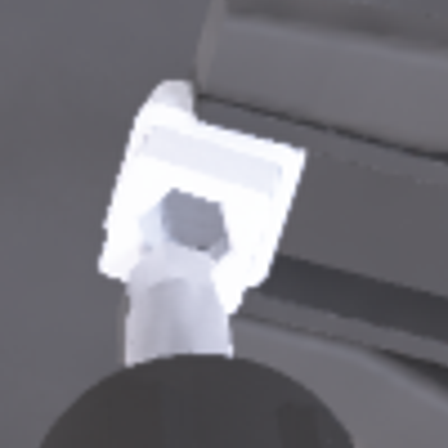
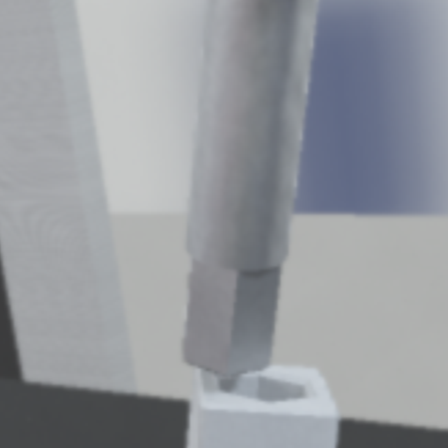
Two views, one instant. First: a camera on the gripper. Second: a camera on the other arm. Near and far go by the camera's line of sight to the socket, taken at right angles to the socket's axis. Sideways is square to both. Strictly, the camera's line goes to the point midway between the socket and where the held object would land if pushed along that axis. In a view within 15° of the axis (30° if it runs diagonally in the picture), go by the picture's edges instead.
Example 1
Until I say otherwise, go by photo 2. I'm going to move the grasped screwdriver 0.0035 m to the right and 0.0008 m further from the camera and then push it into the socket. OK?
No. Swing the grasped screwdriver's rear end 10.4° further from the camera, pivoting on its leading end. Twist it 2.0° anticlockwise, as seen from its rear end. Then make that move, and slide it straight in.
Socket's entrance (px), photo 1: [183, 236]
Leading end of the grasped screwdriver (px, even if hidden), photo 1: [173, 282]
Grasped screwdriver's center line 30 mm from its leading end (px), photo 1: [187, 425]
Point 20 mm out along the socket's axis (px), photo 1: [150, 308]
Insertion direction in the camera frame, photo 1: [0.19, -0.38, 0.90]
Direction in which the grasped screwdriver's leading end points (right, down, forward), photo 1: [0.02, -0.43, 0.90]
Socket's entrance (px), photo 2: [264, 384]
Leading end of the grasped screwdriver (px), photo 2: [225, 357]
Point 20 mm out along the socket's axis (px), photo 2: [286, 155]
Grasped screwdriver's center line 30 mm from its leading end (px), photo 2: [260, 8]
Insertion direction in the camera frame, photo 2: [-0.06, 0.96, 0.28]
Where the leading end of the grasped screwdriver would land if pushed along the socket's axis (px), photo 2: [223, 383]
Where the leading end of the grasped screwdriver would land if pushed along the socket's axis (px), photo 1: [177, 274]

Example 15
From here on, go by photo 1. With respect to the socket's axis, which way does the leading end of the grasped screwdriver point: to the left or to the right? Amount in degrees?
Left, 10.4°

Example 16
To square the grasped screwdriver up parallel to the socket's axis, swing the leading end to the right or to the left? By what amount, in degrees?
Right, 10.4°

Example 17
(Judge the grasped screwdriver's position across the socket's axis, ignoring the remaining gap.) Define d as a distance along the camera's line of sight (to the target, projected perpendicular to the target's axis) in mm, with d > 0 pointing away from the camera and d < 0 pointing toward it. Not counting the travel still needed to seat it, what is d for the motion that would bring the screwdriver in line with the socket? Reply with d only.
-3.5

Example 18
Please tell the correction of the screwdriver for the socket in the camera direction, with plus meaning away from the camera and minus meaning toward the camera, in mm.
-3.5 mm
